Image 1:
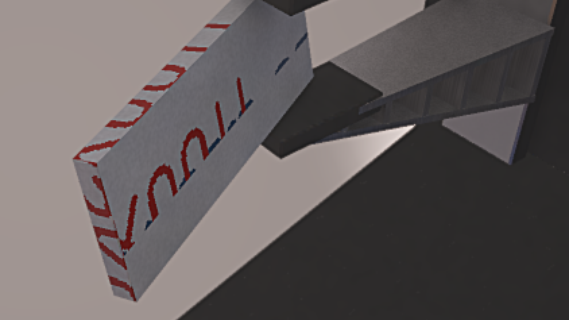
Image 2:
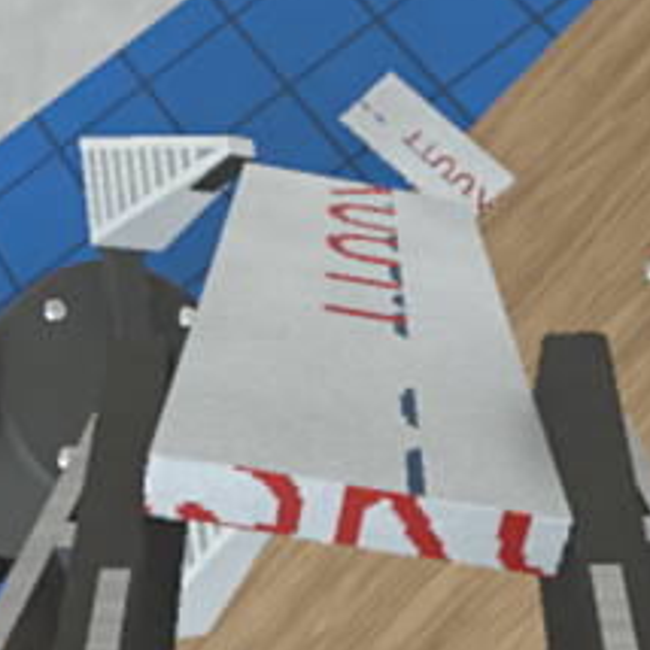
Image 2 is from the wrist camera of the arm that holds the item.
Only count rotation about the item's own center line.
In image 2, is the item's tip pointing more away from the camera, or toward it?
away
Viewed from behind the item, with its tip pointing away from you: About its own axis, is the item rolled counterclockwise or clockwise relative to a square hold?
clockwise
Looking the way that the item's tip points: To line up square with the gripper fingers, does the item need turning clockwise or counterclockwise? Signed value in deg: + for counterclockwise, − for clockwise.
11
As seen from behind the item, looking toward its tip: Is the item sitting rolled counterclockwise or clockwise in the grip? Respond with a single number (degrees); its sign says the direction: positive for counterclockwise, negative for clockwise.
-11
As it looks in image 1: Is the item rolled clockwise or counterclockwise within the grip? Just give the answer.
counterclockwise
